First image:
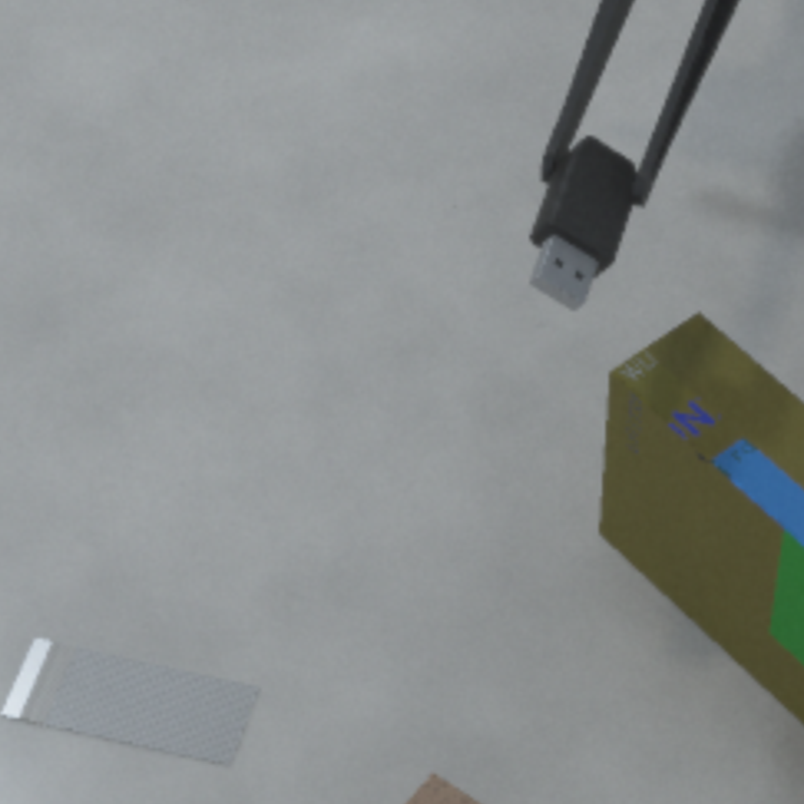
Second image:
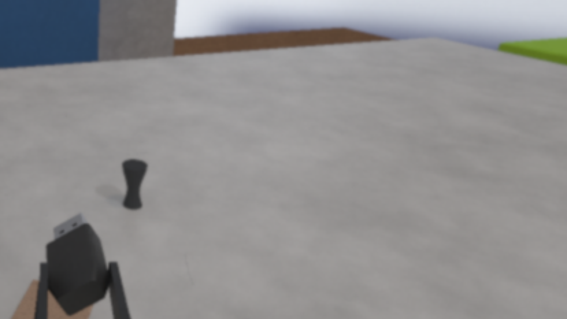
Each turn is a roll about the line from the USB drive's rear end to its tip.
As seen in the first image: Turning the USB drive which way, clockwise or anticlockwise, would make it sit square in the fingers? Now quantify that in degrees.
31° anticlockwise
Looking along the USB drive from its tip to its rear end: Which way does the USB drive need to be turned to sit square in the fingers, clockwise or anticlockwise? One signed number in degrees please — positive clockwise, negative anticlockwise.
-31
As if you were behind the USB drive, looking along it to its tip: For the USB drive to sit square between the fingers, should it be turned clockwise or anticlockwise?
clockwise
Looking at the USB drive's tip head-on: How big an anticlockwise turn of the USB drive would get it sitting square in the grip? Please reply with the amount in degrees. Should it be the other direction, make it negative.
31
